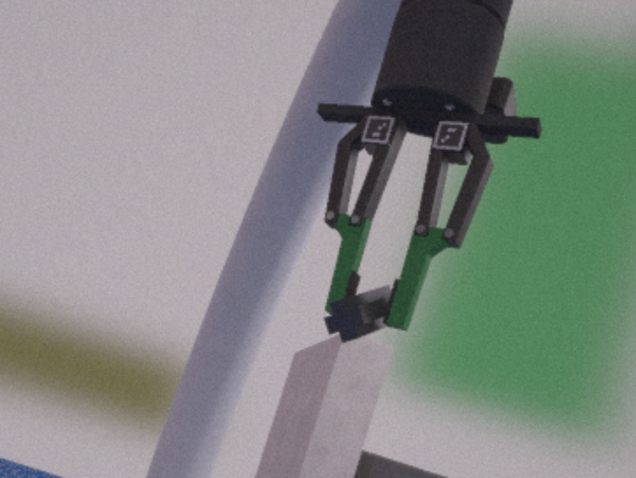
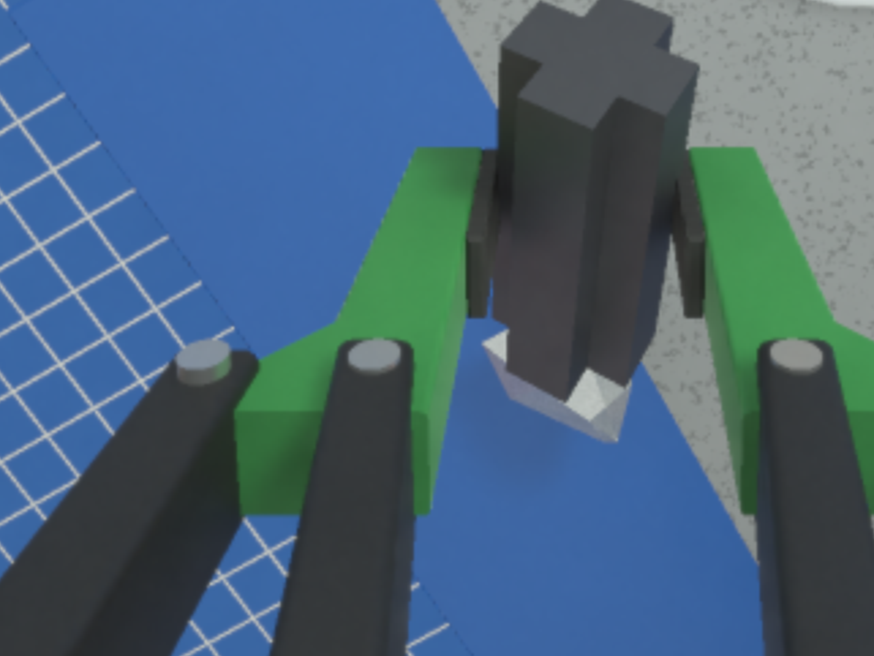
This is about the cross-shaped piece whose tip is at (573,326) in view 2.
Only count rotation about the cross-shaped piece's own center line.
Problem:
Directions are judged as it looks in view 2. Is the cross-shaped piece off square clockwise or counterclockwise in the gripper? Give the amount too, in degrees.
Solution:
Clockwise, 28 degrees

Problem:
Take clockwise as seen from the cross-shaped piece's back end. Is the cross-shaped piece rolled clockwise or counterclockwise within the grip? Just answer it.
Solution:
Clockwise

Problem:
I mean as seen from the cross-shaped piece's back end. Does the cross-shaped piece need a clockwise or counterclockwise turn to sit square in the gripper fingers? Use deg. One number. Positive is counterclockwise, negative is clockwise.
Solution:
28

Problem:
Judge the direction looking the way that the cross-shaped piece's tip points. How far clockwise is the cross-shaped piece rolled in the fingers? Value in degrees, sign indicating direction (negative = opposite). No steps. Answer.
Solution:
28
